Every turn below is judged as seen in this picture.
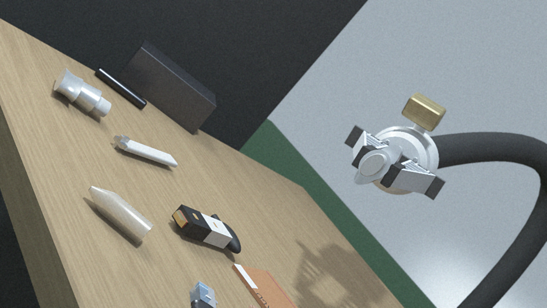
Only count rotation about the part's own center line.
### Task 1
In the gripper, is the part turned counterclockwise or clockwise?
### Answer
Clockwise

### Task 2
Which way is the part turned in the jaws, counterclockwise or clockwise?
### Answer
Clockwise

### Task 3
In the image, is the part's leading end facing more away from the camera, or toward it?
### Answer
Toward
